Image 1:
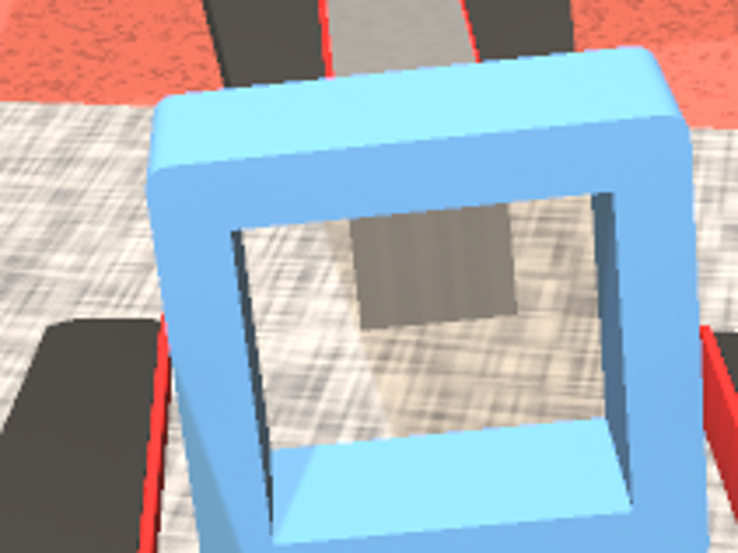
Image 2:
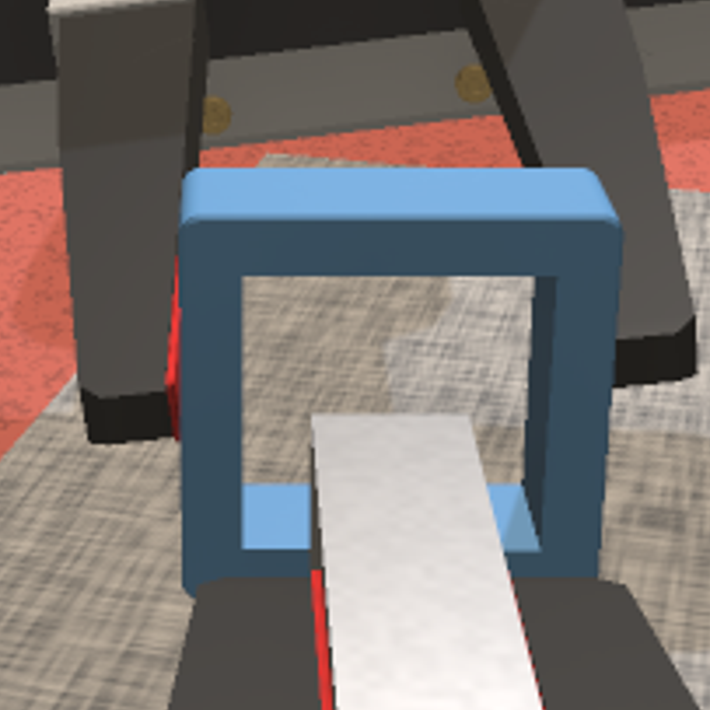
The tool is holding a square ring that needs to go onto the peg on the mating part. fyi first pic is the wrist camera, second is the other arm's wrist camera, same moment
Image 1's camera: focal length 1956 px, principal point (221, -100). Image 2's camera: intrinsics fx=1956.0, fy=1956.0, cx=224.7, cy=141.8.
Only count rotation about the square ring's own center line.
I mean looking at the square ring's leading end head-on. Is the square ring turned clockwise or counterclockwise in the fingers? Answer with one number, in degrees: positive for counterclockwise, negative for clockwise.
-8
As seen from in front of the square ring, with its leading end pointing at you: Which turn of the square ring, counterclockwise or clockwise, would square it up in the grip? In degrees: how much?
Counterclockwise, 8°
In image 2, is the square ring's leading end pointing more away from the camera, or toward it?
Toward
